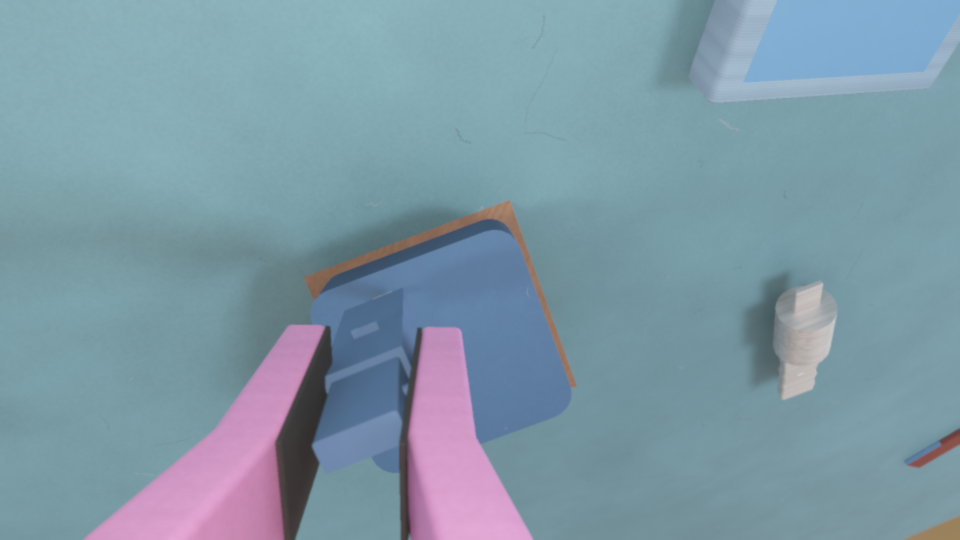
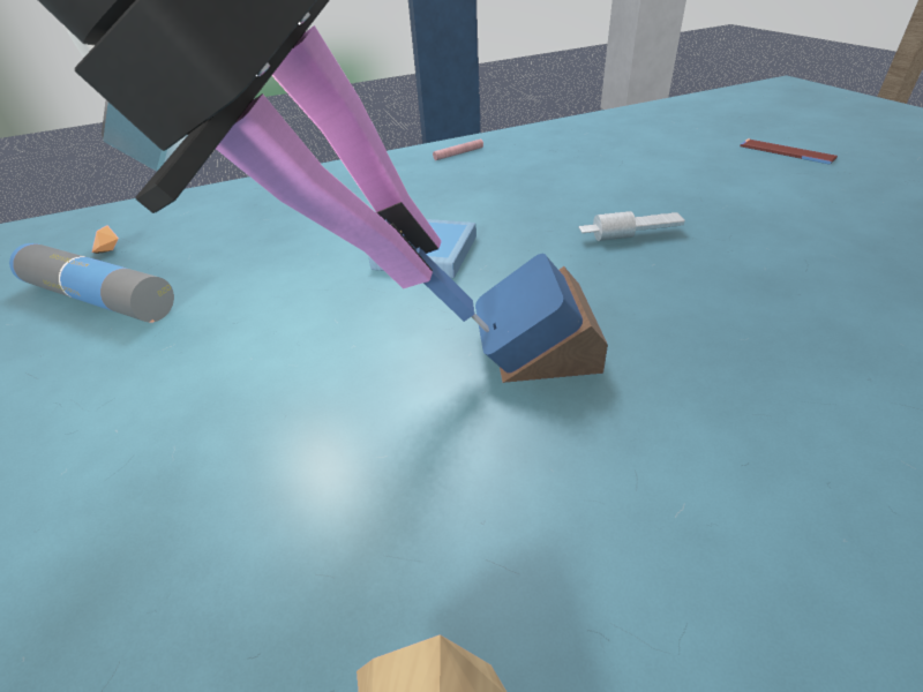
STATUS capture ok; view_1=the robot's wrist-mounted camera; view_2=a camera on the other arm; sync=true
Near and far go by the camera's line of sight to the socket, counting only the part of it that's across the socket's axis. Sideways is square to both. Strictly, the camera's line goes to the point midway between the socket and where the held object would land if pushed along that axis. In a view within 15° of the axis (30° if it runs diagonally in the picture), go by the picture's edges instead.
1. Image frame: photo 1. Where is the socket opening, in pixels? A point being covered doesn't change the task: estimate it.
(391, 310)

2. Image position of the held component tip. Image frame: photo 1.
(383, 296)

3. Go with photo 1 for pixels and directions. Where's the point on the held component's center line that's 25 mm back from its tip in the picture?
(378, 327)

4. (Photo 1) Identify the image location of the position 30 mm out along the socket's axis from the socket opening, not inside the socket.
(378, 355)

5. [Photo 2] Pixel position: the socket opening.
(494, 326)

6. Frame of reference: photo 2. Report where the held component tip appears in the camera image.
(488, 329)

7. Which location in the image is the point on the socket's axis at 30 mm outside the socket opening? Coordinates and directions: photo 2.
(455, 288)

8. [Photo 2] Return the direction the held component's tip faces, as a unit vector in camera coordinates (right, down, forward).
[0.66, 0.59, 0.47]

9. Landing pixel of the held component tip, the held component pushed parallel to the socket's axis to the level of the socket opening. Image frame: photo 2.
(488, 330)

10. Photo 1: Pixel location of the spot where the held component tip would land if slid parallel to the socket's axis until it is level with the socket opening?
(383, 295)

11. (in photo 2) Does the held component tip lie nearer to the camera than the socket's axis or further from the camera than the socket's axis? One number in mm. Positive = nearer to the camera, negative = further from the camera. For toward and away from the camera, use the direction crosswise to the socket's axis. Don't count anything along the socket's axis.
-1.0

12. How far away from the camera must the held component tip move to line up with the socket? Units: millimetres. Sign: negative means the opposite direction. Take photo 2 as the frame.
-1.0

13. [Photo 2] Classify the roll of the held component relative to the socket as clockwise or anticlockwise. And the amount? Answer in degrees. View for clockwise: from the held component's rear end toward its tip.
0.5° anticlockwise

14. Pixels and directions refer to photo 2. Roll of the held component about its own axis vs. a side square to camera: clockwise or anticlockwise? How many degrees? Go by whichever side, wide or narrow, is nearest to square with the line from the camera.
Hard to tell from this view: somewhere between 45.0° clockwise and 8.0° anticlockwise. A closer look or another angle would help.

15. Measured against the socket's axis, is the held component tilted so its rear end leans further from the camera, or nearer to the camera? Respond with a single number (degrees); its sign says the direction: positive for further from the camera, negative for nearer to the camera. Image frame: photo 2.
2.9

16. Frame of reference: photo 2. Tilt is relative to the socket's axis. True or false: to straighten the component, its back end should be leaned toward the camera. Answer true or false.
true

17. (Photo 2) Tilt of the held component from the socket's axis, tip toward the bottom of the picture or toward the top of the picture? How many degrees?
1.1° down

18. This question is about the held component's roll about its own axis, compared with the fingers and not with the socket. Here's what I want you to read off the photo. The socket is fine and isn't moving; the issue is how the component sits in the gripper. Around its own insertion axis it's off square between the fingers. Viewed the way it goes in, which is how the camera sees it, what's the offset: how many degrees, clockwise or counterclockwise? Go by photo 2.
22.3 degrees counterclockwise

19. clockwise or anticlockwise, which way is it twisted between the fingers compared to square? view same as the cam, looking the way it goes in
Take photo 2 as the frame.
anticlockwise

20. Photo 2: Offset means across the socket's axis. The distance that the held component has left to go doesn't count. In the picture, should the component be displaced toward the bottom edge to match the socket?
No

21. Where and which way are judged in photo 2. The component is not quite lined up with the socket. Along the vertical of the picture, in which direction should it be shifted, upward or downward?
Upward

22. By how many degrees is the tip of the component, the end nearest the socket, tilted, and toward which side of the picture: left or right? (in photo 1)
2.4° to the left

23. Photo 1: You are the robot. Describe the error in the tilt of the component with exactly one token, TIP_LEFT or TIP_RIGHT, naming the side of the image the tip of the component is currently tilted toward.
TIP_LEFT

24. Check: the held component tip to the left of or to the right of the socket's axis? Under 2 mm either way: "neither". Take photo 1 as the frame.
Left

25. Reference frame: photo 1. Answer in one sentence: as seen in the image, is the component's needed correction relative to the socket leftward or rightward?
Its needed correction is rightward.
